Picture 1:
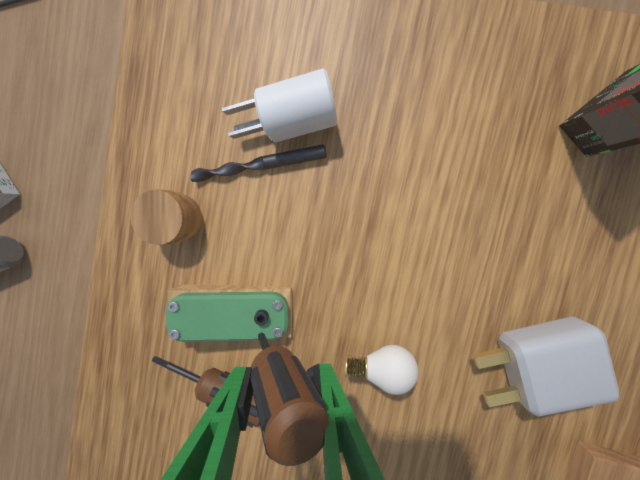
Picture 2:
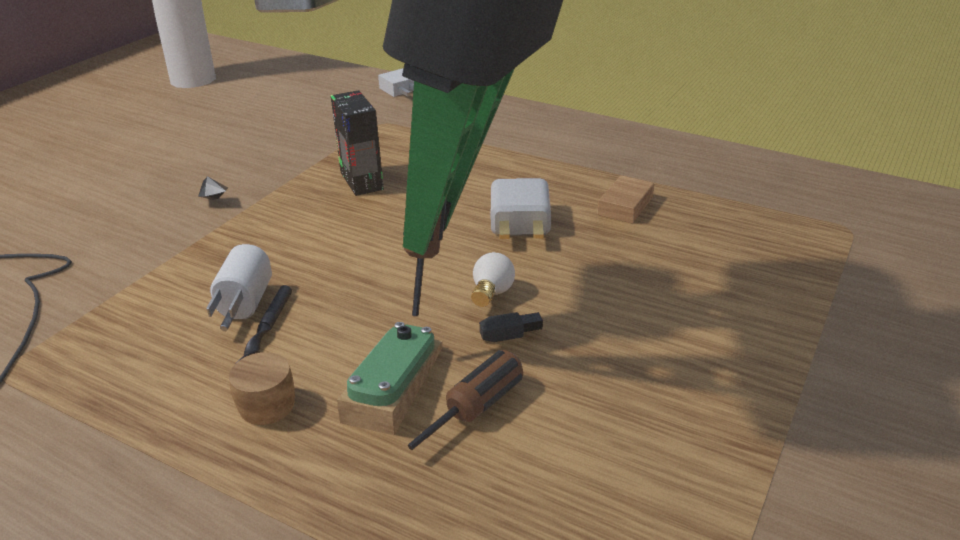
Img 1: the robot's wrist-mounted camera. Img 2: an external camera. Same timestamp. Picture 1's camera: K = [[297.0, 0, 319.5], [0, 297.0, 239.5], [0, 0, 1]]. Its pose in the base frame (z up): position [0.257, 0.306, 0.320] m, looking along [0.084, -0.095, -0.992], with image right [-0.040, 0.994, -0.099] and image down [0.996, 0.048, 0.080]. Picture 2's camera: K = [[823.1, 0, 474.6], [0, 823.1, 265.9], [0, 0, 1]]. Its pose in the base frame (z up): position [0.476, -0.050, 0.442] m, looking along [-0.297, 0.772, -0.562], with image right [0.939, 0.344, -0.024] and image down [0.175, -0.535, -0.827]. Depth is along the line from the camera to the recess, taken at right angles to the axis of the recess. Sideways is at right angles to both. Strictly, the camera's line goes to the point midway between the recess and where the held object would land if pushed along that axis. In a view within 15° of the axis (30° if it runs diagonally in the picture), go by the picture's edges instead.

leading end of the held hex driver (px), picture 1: [261, 335]
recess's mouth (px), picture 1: [260, 318]
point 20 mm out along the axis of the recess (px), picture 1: [254, 333]
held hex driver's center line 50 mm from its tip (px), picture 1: [281, 387]
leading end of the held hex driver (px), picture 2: [415, 315]
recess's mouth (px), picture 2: [404, 328]
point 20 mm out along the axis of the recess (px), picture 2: [403, 296]
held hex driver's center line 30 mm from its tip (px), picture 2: [420, 260]
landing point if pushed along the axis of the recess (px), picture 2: [415, 329]
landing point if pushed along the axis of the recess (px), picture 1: [263, 329]
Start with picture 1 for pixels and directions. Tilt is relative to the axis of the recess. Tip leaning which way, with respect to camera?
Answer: Away from the camera.
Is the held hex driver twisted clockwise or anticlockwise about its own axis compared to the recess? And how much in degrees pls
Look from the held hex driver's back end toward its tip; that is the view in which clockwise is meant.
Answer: Unclear from this view: somewhere between 19 deg clockwise and 15 deg anticlockwise. I'd look again from closer, or from another side.
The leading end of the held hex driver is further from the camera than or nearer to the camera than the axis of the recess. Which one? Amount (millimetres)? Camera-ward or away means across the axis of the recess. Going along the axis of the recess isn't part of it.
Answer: further, 5.0 mm
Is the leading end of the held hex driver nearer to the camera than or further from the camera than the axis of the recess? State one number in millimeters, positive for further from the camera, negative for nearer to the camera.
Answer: 5.0
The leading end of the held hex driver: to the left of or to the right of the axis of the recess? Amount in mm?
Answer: right, 3.4 mm
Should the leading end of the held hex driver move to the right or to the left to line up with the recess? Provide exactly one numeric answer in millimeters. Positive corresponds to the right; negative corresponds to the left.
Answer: -3.4
